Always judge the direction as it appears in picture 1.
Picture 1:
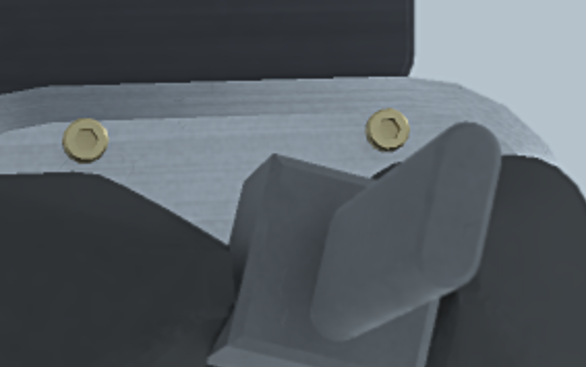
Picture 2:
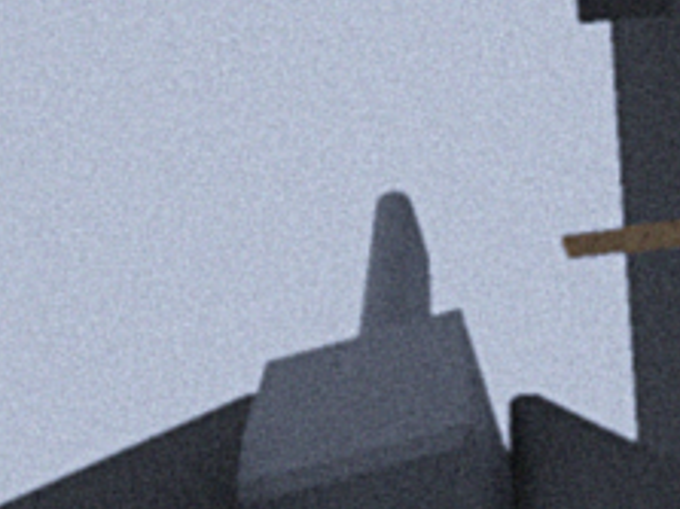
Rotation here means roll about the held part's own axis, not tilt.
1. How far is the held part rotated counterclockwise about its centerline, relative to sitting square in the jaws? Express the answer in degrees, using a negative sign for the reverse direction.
-17
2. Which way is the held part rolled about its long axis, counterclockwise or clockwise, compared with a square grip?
Clockwise
